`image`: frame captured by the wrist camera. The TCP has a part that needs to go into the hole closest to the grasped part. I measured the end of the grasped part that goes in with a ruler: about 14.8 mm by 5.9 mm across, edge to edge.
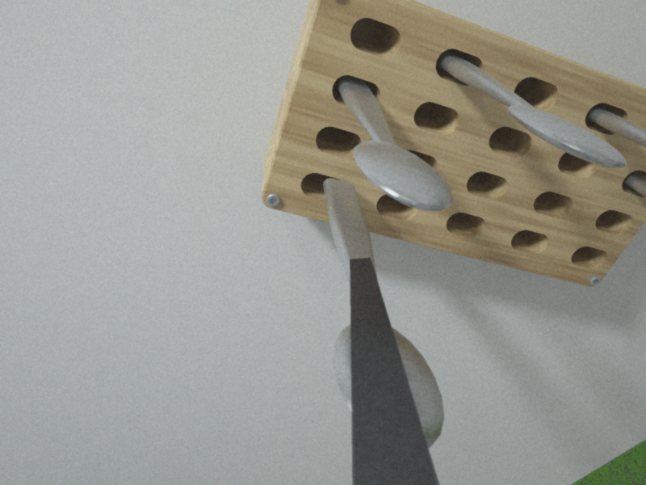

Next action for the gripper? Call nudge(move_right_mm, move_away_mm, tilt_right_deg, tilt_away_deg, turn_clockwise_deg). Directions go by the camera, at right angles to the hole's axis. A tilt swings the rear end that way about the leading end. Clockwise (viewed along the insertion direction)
nudge(-7.2, 1.7, 0, 1, 0)
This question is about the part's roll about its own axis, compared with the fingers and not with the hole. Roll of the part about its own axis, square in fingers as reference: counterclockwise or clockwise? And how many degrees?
clockwise, 23.4°
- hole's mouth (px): [323, 187]
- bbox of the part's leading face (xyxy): [328, 178, 347, 188]
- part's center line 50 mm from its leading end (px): [351, 237]
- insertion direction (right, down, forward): [-0.09, -0.52, 0.85]
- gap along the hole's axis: 3.2 mm
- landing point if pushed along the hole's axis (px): [337, 180]
